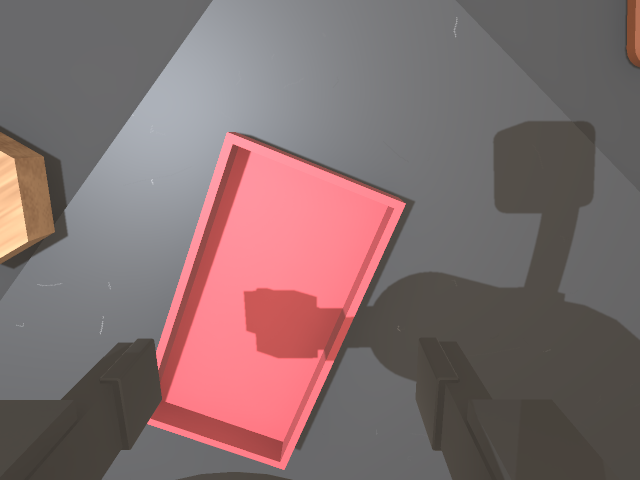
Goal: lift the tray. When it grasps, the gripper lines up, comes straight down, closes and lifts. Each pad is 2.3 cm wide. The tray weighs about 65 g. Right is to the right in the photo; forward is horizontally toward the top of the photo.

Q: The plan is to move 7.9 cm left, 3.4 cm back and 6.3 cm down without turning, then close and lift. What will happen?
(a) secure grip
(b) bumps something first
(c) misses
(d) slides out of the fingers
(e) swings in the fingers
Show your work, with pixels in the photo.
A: Open fingertips: [68, 357] and [239, 357]
Their height above the table: 1.2 cm
Way in: clear.
The fingers overlap it by 0.6 cm from their tips.
Width at the pads: 1.3 cm
Once gripped, the pads press on it head-on.
Weight: about 65 g
Center of mass: [263, 309], 6.0 cm horizontally from the middle of where it's gripped
The pads can hold that.
Answer: a

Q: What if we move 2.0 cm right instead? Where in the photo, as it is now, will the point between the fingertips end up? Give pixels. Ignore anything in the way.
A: [343, 370]

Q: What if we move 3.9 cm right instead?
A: [395, 370]

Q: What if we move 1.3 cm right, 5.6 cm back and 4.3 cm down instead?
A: [322, 420]

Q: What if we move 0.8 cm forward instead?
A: [286, 349]

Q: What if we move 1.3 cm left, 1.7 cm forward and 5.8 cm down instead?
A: [270, 271]

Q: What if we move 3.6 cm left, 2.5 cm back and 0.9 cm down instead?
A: [199, 410]

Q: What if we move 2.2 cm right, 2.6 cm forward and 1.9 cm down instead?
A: [348, 282]

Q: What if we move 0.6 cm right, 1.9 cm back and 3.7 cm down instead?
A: [308, 360]
